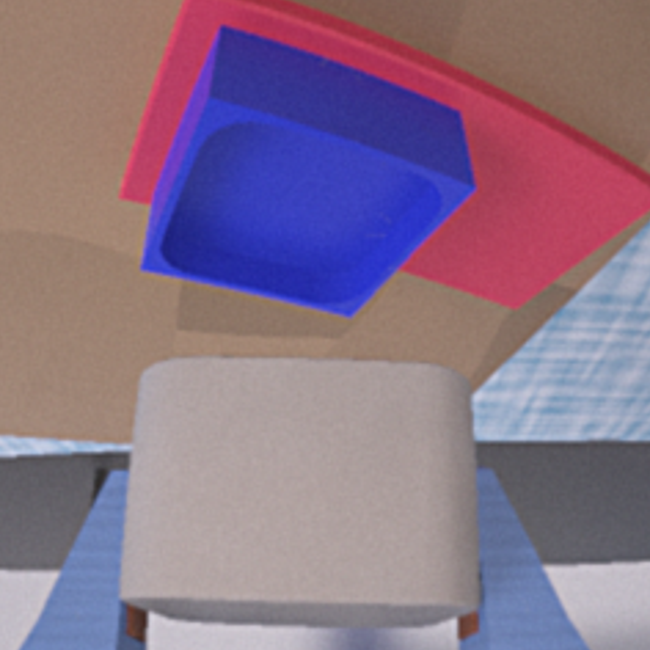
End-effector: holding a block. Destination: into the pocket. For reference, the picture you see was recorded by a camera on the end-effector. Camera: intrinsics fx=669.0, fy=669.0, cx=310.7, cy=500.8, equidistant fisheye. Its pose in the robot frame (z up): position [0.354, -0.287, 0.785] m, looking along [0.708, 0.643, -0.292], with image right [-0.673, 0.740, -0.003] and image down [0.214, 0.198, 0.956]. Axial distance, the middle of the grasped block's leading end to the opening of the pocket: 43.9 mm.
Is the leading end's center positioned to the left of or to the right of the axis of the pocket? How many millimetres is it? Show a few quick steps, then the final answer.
Leading end at (305, 421), pocket at (294, 227)
Gap along the axis ≈ 43.9 mm
Pushed straight in, it lands at (306, 207)
Its miss has a component of 12.4 px to the right
Scale that way ≈ 5.32 px/mm
Offset = 12.4 / 5.32 = 2.3 mm
Final answer: 2.3 mm right

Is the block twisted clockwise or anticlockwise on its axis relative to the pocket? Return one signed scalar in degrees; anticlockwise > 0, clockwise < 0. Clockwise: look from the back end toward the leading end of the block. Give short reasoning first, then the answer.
Across its leading end, its midline runs from (161, 419) to (449, 426)
Matched to the pocket, that would run from (161, 396) to (427, 444)
So it's rolled about 23° anticlockwise
Final answer: 23

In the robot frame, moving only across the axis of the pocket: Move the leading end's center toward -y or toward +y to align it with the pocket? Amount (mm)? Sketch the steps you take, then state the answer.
Move to the right ≈ -2.3 mm, along [-0.66, 0.76, 0.00]
Move further from the camera ≈ 5.8 mm, along [0.76, 0.66, 0.00]
y: -2.3 × 0.76 + 5.8 × 0.66 = 2.1 mm
Final answer: 2.1 mm +y

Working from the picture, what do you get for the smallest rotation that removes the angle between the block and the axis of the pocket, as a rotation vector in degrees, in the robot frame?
[1, -3, 0]

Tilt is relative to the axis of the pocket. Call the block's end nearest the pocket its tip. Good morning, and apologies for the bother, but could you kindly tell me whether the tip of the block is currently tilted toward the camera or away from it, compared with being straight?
Toward

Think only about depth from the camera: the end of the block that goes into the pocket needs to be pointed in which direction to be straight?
Away from the camera

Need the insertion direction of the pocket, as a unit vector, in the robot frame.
[0.00, 0.00, -1.00]

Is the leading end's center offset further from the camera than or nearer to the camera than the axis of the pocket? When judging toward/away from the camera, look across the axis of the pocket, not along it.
Nearer

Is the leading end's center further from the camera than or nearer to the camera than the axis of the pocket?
Nearer

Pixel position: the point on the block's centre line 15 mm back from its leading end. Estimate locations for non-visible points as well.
(302, 516)

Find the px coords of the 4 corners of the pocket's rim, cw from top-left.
(216, 109), (461, 191), (347, 311), (151, 266)

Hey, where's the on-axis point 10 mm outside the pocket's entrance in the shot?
(293, 267)

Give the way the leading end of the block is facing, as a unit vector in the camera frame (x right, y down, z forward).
[0.02, -0.97, 0.25]

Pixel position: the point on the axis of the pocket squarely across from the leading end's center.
(290, 436)
